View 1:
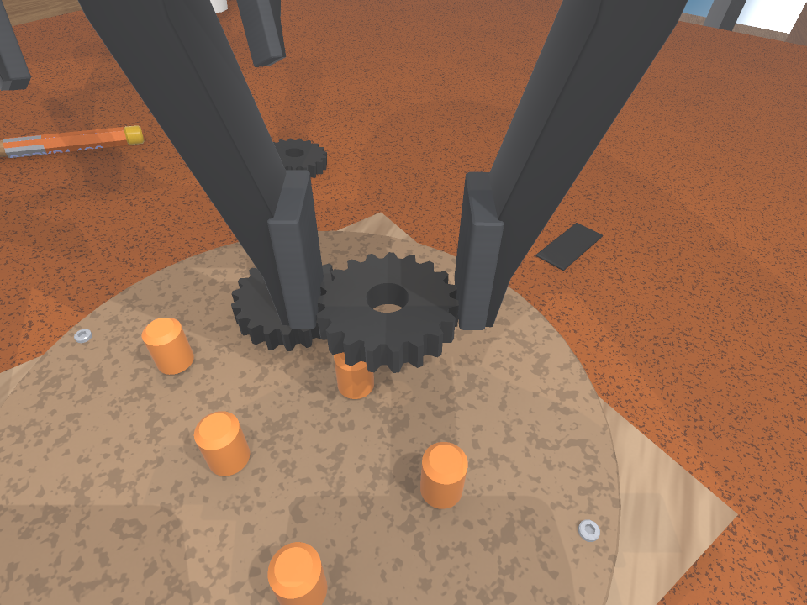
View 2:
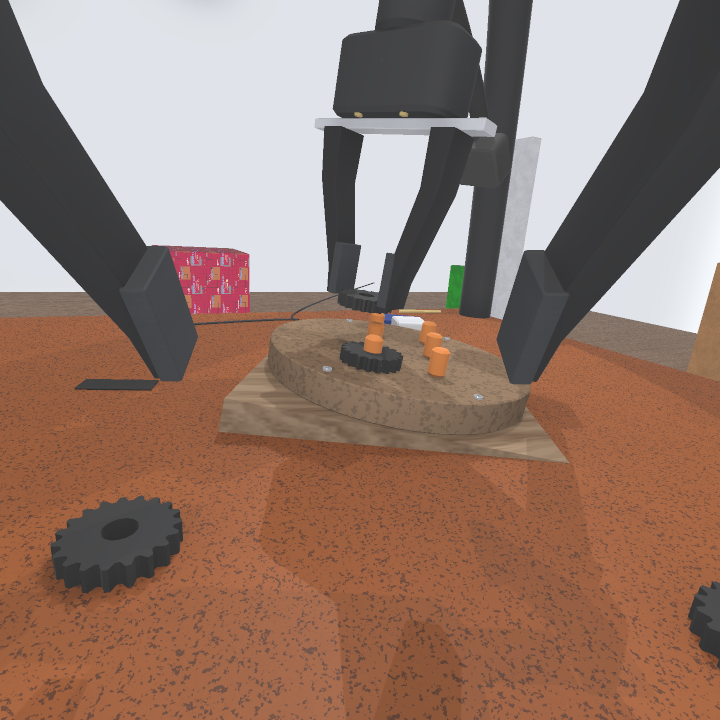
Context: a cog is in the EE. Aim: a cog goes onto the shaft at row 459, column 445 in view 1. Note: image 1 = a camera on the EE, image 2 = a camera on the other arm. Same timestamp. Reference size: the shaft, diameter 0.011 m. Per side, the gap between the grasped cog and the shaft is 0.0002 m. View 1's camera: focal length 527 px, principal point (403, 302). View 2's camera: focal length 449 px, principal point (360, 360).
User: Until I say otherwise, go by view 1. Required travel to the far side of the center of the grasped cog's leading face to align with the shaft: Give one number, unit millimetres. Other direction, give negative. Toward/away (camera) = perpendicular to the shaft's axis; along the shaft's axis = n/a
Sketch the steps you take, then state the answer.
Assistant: View 1: leading end at (388, 318), shaft at (445, 459)
View 2: leading end at (364, 306), shaft at (378, 312)
Let g be the gap along the axis, d the offset away from view 1's camera, and s the offset to the right in view 1
s ≈ -16.2 mm
In view 1 it looks 34.0 mm out along the axis: 0.47 g + 0.87 d + 0.12 s = 34.0
In view 2 it looks 2.5 mm out along the axis: 0.98 g - 0.14 d + 0.11 s = 2.5
Solving: g = 9.5 mm, d = 36.2 mm
So: -36.2
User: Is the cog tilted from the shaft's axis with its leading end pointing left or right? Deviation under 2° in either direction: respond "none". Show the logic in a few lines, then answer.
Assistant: Leading end at (388, 318)
10 mm back along its center line: (387, 291)
If it were straight, that would be at (387, 292)
The difference has a component of 0.7 px left
At about 3.83 px/mm, that's 0.7 / 3.83 = 0.2 mm
Its rear end leans asin(0.2 / 10) = 1° that way, so its leading end points right
So: none
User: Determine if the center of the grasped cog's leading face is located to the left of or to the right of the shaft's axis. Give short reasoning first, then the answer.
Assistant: Leading end at (388, 318), shaft at (445, 459)
Gap along the axis ≈ 9.3 mm
Pushed straight on, it lands at (388, 340)
Its miss has a component of 61.8 px left
Scale that way ≈ 3.81 px/mm
Offset = 61.8 / 3.81 = 16.2 mm
So: Left
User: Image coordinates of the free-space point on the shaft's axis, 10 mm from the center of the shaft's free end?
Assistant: (448, 437)
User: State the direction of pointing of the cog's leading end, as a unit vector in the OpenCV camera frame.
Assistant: [0.00, 0.72, 0.69]
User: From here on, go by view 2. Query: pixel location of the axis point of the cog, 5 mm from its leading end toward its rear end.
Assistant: (365, 299)
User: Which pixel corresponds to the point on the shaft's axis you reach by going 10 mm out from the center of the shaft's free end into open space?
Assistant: (380, 300)
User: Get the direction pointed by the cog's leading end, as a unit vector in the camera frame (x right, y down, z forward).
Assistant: [-0.16, 0.93, 0.32]
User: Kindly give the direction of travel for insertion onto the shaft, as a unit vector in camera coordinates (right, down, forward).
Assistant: [-0.17, 0.94, 0.28]
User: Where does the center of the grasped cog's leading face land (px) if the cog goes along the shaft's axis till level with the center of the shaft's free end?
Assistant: (362, 319)
